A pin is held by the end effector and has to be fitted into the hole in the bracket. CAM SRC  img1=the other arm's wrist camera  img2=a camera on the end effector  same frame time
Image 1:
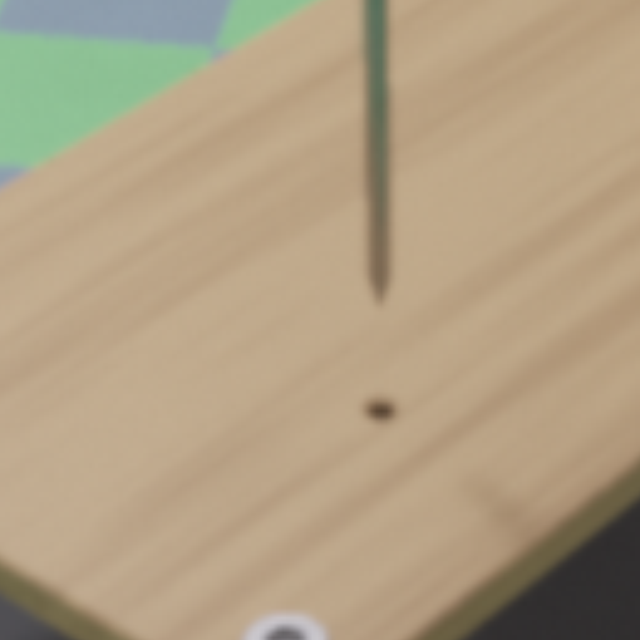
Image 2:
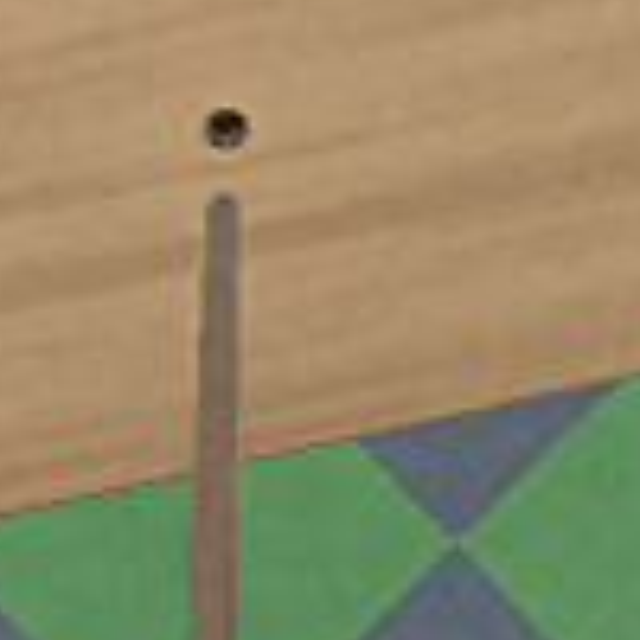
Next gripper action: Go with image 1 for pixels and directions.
It's lined up and straight, so guide it straight in.

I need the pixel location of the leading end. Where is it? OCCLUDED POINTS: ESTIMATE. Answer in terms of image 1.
(380, 306)

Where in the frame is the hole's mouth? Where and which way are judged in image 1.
(381, 408)

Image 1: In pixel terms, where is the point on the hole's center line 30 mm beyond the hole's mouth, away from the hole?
(376, 80)

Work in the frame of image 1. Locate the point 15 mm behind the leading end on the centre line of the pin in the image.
(377, 140)

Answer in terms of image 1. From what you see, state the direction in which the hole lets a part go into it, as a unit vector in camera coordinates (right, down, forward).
[0.02, 0.76, 0.65]

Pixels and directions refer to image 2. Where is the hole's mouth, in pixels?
(226, 134)

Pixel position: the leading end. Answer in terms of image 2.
(224, 192)

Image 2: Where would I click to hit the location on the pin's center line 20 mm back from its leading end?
(219, 338)

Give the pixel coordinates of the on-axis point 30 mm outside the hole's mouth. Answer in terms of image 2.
(219, 339)

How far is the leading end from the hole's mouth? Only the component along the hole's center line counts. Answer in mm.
10 mm

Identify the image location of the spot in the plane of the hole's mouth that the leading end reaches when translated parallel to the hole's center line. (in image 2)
(226, 134)

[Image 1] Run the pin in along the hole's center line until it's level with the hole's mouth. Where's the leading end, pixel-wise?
(381, 408)
